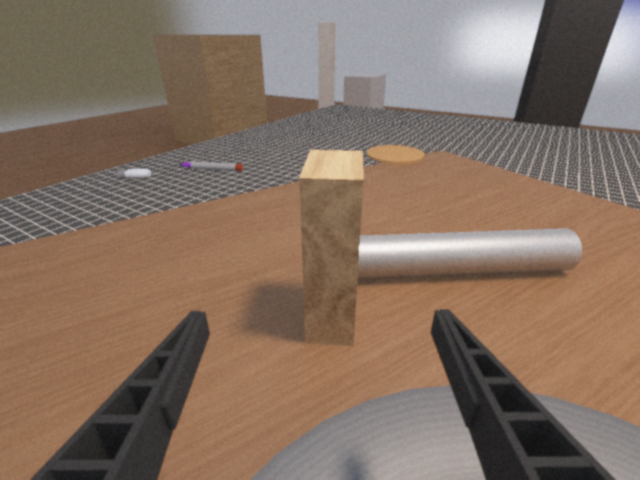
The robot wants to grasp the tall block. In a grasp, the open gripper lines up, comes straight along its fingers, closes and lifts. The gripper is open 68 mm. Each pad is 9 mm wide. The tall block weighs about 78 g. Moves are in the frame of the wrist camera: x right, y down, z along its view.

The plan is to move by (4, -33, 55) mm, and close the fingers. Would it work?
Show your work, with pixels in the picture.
Open fingertips: (255, 223) and (402, 222)
Their height above the table: 83 mm
Way in: clear.
Between the pads: nothing. They close 3 mm short of it.
Answer: No.
